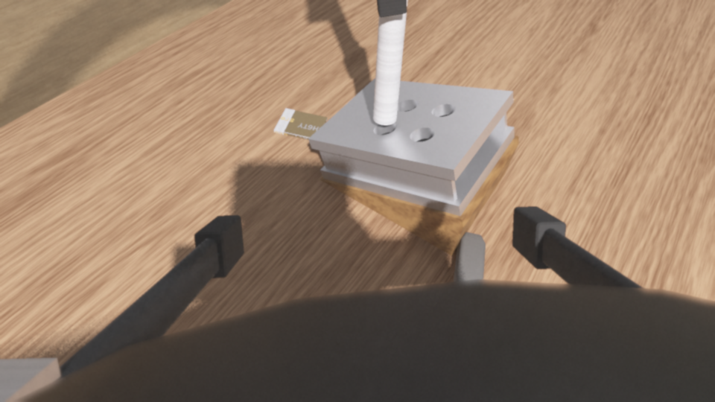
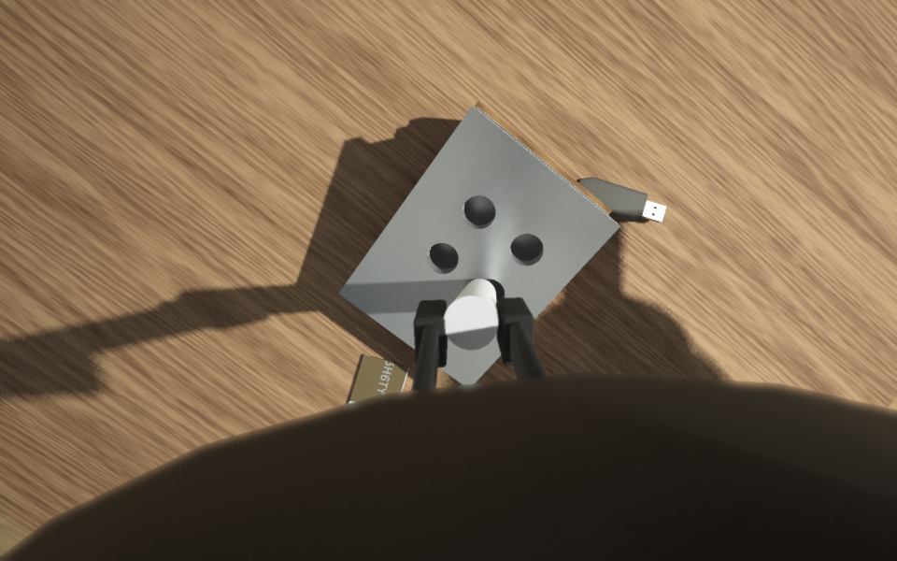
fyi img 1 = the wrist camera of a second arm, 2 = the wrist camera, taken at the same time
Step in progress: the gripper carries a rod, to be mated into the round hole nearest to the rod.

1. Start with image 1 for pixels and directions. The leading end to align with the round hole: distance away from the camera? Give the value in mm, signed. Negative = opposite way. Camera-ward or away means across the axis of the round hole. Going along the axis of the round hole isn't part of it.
-3
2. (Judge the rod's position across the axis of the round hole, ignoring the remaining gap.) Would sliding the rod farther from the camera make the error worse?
Yes
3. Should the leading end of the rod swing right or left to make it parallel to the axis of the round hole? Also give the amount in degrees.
Right, 15 degrees
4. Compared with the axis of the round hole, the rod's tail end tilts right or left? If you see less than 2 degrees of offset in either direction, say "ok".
Right
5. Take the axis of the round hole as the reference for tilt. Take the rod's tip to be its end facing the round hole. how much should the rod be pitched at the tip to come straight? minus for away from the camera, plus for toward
+3°
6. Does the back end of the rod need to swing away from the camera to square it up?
Yes
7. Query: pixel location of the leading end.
(384, 118)
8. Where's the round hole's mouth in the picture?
(385, 128)
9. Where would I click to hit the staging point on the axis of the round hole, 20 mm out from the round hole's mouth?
(377, 97)
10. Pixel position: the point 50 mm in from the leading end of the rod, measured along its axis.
(391, 32)
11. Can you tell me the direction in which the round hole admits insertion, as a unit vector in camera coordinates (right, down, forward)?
[0.25, 0.73, 0.64]
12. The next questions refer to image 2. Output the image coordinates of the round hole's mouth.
(488, 293)
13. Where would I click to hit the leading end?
(479, 294)
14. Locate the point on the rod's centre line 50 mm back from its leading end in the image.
(475, 308)
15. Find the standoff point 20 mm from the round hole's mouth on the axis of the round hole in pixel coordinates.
(486, 311)
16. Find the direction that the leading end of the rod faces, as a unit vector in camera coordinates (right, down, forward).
[0.09, -0.07, 0.99]
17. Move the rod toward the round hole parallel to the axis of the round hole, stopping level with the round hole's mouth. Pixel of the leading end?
(480, 291)
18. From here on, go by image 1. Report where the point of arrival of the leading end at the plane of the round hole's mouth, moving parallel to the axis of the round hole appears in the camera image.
(386, 124)
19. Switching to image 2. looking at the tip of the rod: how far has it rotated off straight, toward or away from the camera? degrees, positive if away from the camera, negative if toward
+16°
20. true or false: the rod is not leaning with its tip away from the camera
false
